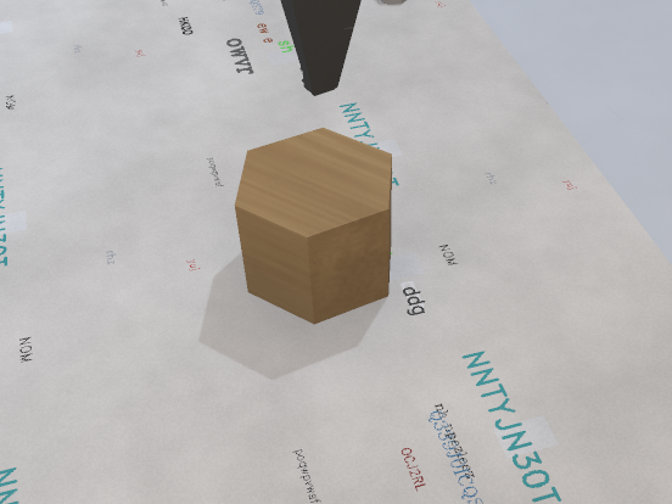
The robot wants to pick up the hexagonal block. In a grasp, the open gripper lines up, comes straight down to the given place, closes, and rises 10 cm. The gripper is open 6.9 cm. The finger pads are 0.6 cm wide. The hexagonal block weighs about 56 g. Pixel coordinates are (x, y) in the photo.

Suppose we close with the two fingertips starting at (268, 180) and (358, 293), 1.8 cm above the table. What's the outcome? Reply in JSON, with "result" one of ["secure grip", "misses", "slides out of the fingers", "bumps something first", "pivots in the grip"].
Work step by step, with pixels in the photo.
Way in: clear.
The fingers overlap it by 2.3 cm from their tips.
Width at the pads: 5.0 cm
Once gripped, the pads press on it head-on.
Weight: about 56 g
Center of mass: (318, 224), 0.4 cm horizontally from the middle of where it's gripped
The pads can hold that.
Answer: {"result": "secure grip"}
